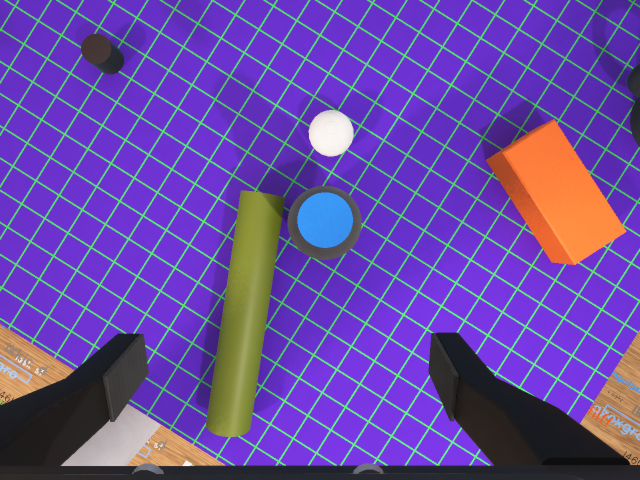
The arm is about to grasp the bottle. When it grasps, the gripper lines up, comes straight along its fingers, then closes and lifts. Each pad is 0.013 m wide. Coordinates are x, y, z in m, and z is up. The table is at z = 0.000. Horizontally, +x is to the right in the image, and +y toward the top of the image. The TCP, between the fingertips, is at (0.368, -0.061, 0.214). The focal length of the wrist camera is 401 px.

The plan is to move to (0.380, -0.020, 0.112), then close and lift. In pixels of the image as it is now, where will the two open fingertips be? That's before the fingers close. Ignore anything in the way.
(250, 223) and (400, 222)

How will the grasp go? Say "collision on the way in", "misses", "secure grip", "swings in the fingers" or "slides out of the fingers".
secure grip

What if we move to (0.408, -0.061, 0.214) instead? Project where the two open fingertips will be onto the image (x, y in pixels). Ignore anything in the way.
(284, 353) and (568, 352)

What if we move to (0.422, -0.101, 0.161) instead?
(329, 411) and (524, 410)
